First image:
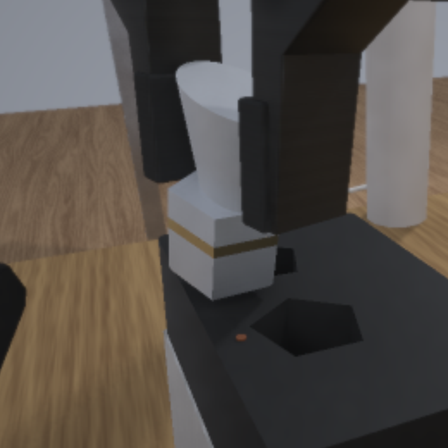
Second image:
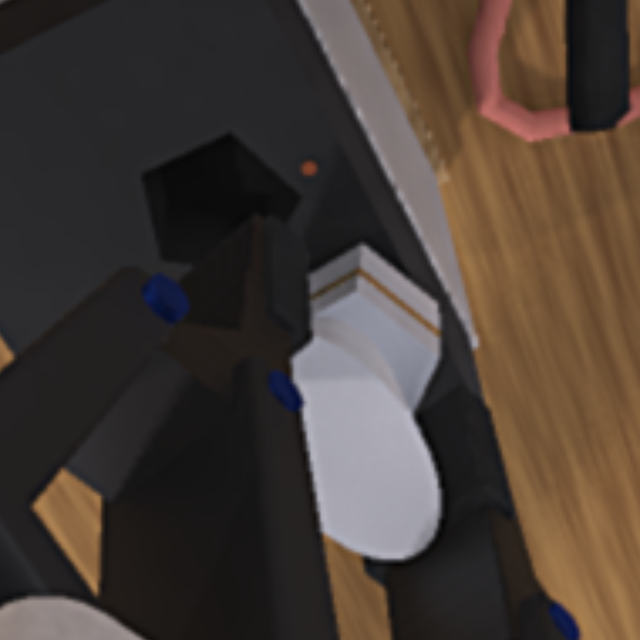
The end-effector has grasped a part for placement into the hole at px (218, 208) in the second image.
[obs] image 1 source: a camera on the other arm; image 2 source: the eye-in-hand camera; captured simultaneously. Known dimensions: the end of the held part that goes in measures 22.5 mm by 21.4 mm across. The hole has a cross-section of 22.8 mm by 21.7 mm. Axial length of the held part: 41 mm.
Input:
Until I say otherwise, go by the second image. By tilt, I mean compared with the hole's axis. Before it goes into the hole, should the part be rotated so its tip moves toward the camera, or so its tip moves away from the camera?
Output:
It should be rotated so its tip moves toward the camera.

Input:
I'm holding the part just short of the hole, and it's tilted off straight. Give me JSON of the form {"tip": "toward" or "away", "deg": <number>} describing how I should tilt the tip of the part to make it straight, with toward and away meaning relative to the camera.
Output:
{"tip": "toward", "deg": 11}

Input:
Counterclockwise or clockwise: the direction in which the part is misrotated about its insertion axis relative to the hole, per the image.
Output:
counterclockwise

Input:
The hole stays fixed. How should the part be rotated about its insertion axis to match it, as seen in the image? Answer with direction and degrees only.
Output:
clockwise 7 degrees

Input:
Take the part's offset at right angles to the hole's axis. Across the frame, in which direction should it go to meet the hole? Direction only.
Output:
left

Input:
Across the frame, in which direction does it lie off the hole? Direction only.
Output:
right

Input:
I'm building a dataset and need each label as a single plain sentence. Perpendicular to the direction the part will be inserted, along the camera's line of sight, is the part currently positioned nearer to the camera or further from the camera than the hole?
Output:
It is positioned further from the camera.

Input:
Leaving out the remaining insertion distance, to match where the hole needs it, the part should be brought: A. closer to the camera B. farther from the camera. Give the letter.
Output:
A

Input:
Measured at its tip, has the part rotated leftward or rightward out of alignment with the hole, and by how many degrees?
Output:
Rightward, 6°

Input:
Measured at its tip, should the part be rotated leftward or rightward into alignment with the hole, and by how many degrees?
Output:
Leftward, 6°
